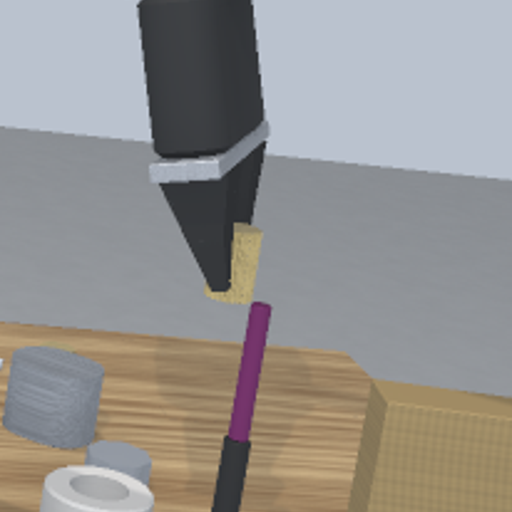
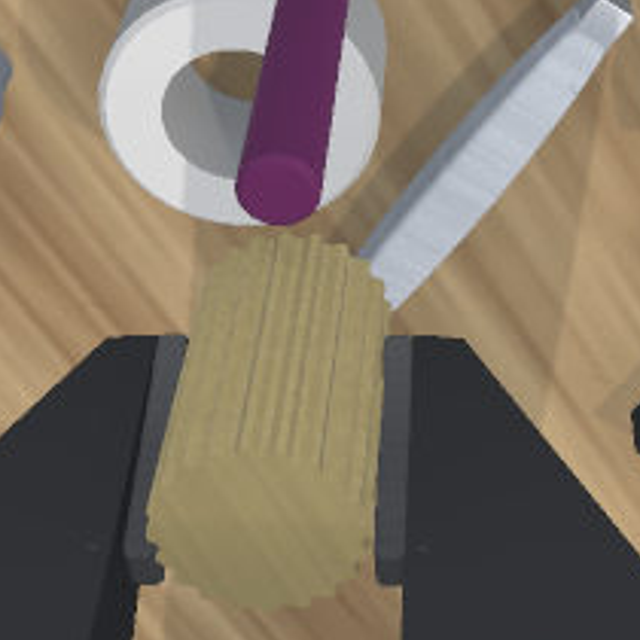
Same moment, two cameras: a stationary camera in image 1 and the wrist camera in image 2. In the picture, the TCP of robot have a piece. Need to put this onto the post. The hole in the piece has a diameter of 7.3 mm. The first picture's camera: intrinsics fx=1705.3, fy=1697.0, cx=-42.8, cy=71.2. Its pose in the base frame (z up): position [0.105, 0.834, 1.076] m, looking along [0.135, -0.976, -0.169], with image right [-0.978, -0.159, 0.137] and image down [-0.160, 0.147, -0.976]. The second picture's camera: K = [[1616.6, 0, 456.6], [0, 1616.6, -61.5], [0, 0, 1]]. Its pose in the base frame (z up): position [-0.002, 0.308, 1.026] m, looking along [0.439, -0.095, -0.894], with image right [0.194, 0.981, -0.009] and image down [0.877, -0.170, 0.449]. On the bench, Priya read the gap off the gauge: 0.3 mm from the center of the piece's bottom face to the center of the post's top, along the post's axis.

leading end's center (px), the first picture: [227, 296]
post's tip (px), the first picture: [261, 304]
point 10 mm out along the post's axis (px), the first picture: [266, 275]
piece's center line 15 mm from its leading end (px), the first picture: [234, 253]
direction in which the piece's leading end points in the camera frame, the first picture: [-0.13, 0.98, 0.15]
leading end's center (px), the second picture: [296, 308]
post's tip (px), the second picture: [277, 194]
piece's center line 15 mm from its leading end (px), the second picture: [273, 440]
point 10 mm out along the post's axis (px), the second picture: [263, 273]
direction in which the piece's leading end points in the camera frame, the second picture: [0.02, -0.46, 0.89]
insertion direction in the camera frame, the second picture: [0.01, -0.45, 0.89]
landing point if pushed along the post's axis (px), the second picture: [296, 305]
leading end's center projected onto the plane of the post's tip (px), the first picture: [227, 297]
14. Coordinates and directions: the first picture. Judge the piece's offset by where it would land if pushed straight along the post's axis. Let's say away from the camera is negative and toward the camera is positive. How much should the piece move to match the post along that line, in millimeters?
+1 mm
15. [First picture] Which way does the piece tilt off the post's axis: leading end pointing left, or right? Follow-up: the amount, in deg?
1 deg right
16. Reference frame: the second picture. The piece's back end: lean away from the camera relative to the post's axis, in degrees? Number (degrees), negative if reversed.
1
